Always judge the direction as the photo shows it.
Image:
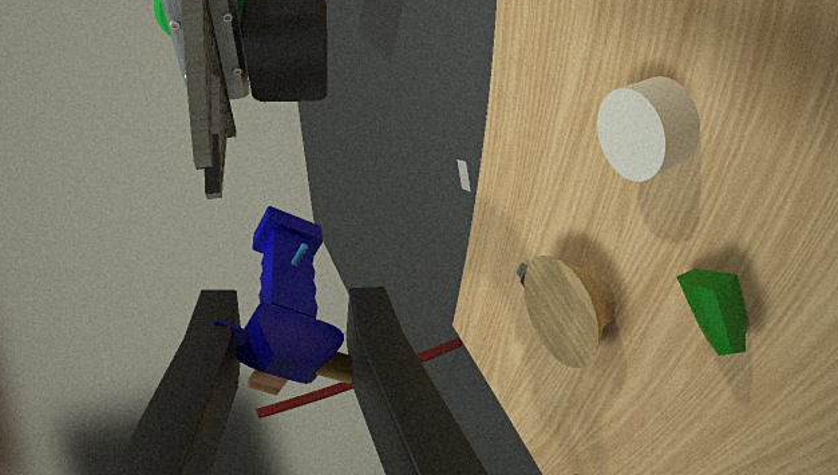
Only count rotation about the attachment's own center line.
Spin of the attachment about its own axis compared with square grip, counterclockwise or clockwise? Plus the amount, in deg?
Clockwise, 26°
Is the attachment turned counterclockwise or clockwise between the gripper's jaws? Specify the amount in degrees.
Clockwise, 26°
